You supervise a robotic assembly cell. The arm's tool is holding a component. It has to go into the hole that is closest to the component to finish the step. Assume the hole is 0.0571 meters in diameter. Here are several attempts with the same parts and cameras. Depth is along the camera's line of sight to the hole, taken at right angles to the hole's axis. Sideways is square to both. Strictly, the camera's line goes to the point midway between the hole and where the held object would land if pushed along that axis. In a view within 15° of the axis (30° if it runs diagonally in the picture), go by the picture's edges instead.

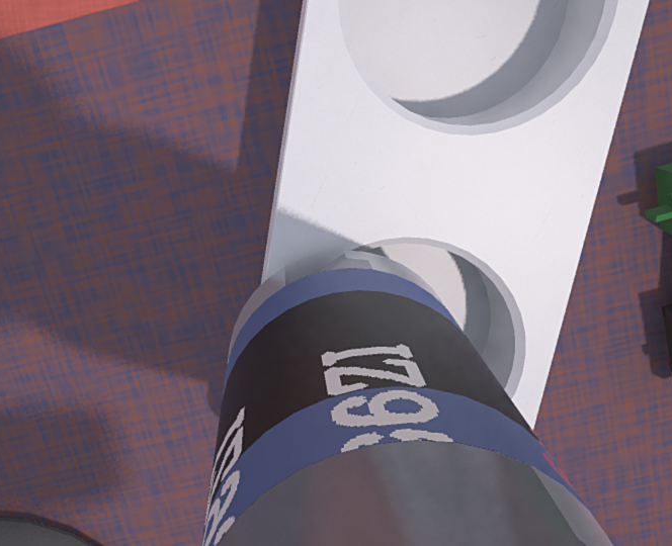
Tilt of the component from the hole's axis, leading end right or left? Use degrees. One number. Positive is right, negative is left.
0
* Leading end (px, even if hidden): (342, 357)
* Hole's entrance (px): (402, 356)

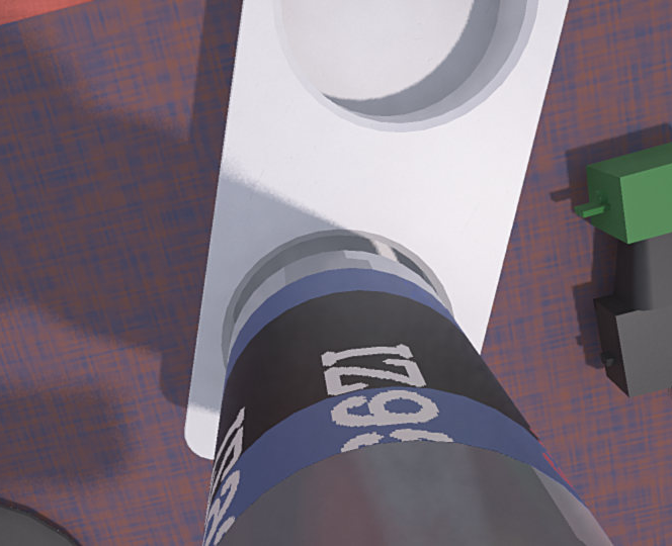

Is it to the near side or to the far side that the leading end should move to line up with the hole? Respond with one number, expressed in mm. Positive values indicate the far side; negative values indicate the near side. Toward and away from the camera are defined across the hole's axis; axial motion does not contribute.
0.0

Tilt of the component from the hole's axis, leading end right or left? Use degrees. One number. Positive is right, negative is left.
0
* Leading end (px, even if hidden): (342, 357)
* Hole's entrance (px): (338, 343)

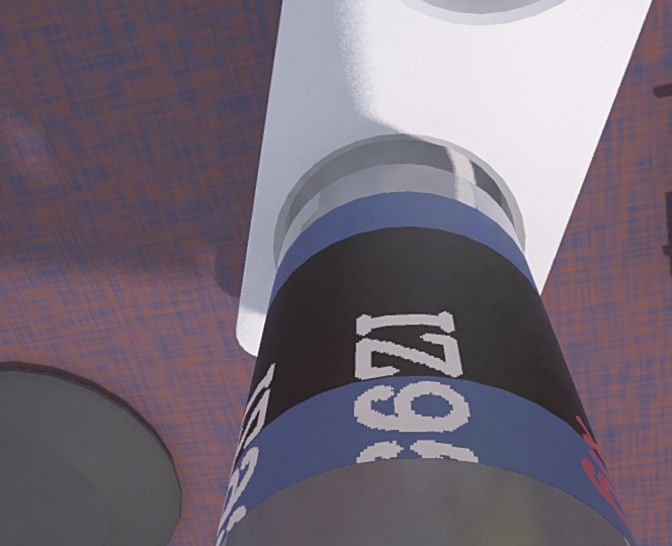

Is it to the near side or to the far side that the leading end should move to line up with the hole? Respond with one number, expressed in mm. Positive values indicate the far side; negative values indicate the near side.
-0.4

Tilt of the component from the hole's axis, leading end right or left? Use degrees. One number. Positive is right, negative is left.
0
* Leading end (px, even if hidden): (397, 272)
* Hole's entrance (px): (396, 253)

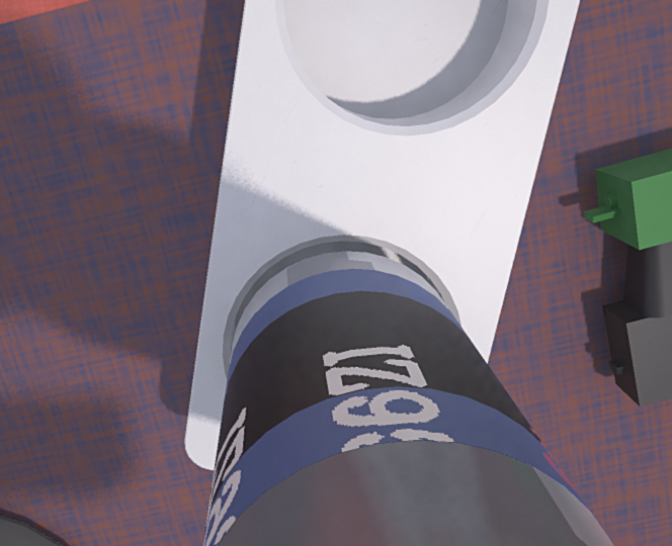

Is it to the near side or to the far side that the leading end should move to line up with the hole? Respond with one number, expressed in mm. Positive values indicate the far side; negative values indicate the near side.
0.1

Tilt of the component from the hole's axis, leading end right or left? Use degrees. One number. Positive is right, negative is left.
0
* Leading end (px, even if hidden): (344, 358)
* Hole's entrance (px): (342, 352)

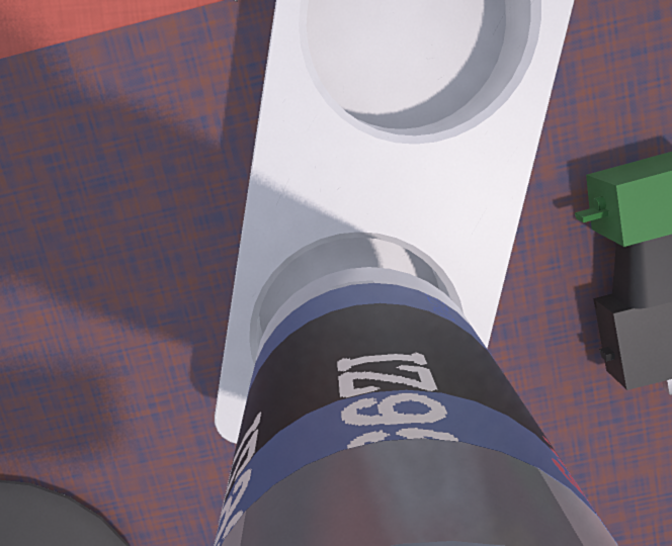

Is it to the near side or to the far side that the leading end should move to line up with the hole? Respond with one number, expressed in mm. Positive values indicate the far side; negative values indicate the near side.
0.0

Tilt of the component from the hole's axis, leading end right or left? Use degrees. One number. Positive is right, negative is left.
2
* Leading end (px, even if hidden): (367, 374)
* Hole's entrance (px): (357, 337)

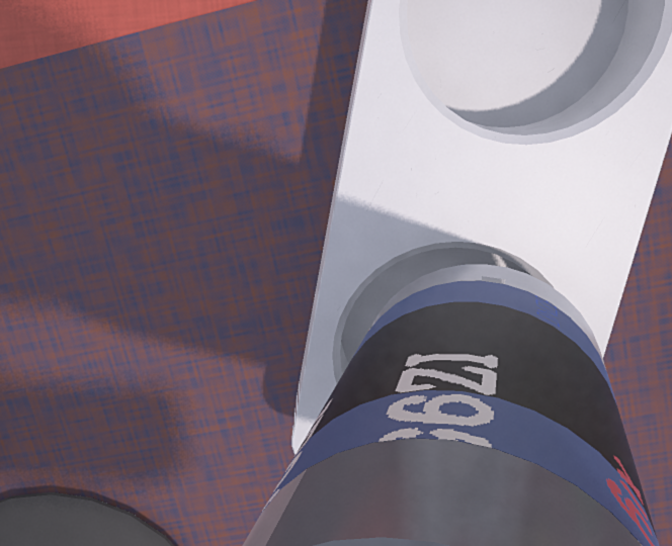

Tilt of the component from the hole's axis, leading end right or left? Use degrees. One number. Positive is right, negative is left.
11
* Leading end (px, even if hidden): (478, 374)
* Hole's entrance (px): (451, 357)

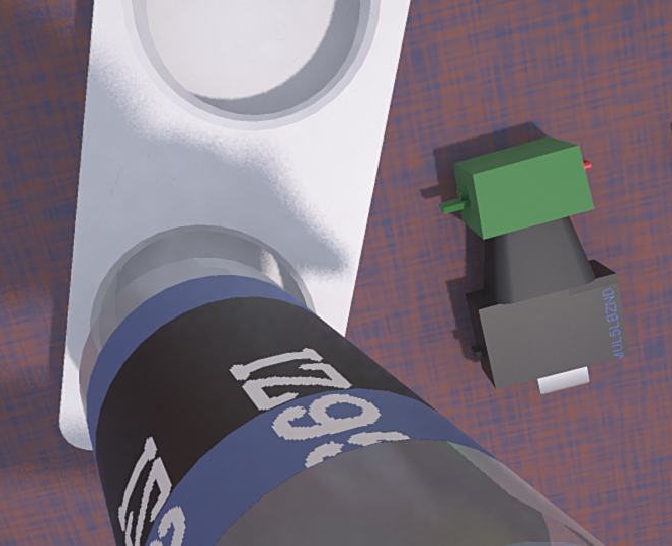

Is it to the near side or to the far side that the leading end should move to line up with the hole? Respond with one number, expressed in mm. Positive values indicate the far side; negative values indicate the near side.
-0.2

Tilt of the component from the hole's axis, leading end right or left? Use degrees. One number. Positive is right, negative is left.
-19
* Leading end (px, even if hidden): (197, 367)
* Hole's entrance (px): (204, 336)

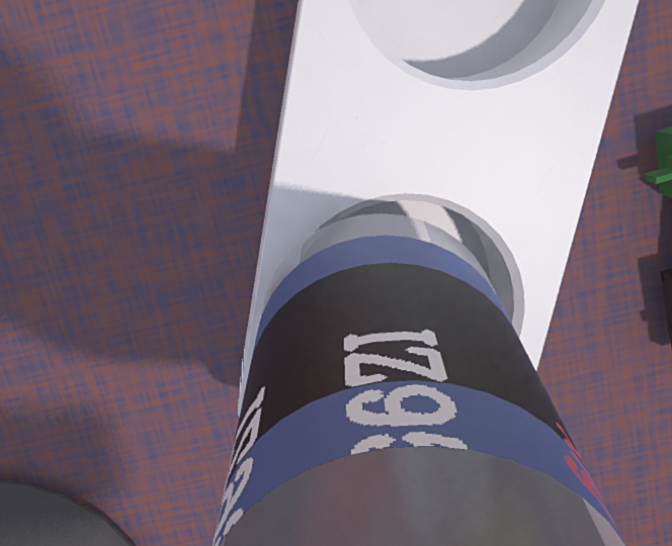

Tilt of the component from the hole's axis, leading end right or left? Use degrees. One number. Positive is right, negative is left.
6
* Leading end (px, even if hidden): (376, 321)
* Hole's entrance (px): (401, 314)
